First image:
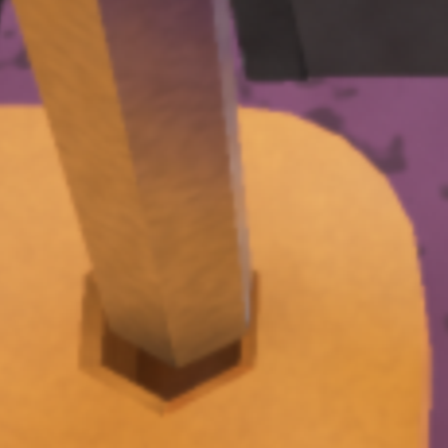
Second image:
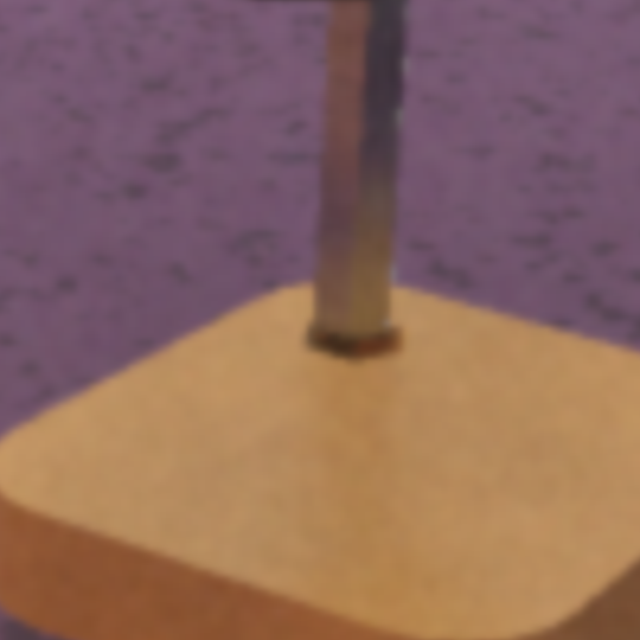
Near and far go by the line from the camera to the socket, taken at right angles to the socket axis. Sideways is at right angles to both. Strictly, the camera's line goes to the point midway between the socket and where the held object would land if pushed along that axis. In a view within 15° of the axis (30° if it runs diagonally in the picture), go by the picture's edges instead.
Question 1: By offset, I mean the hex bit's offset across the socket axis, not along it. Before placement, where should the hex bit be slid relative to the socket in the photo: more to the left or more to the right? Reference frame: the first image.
It should be slid more to the left.
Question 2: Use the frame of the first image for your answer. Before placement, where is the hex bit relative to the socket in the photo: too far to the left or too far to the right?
It's too far to the right.
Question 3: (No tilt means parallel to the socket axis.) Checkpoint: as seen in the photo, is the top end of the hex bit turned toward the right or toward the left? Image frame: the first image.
right
